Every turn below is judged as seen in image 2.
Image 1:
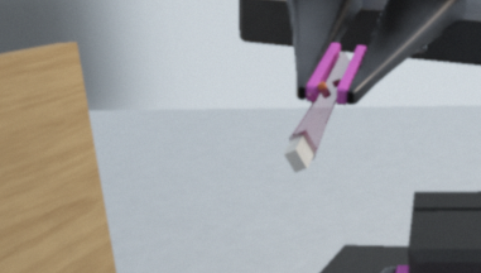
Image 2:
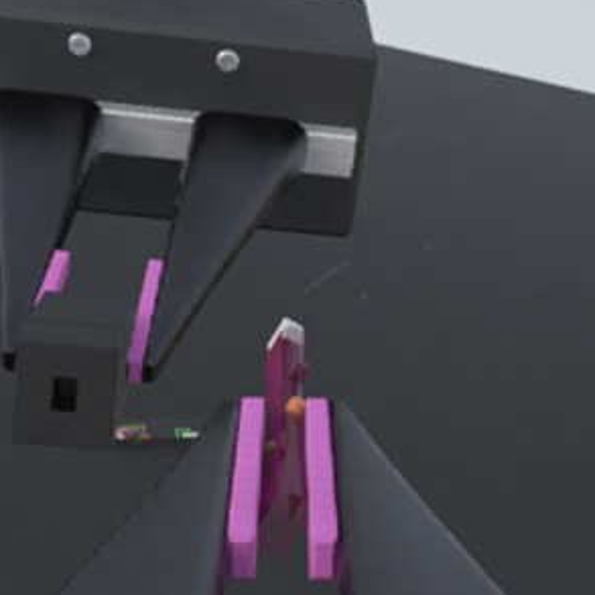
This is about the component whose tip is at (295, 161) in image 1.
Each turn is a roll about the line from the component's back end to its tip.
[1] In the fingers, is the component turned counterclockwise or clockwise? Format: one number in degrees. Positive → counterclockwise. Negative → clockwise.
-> -30
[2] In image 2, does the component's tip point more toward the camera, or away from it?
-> Away
